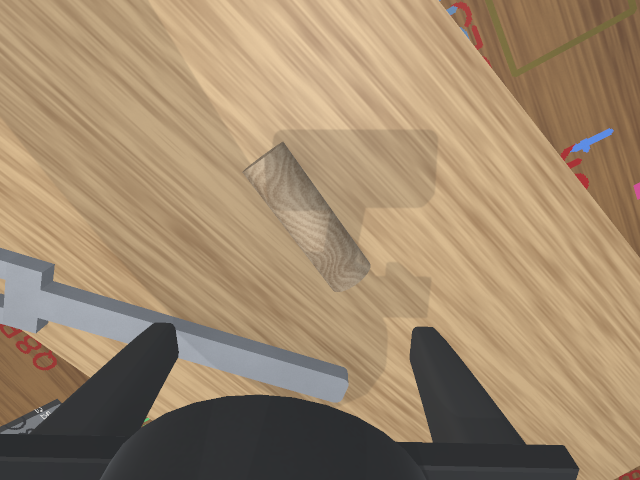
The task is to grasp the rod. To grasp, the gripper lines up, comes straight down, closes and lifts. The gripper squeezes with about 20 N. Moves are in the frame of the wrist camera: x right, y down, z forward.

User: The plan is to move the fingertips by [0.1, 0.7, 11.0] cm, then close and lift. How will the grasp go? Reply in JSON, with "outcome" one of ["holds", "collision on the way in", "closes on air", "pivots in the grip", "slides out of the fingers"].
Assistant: {"outcome": "closes on air"}

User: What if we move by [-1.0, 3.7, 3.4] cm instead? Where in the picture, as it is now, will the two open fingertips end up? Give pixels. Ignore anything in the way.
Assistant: [182, 412] and [365, 416]

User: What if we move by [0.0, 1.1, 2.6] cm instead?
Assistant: [201, 351] and [395, 355]

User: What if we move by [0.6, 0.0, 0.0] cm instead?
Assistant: [195, 340] and [429, 343]

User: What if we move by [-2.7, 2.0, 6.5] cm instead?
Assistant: [168, 349] and [321, 351]

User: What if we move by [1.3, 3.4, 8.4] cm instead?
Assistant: [259, 365] and [399, 367]

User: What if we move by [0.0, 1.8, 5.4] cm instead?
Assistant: [220, 351] and [383, 354]
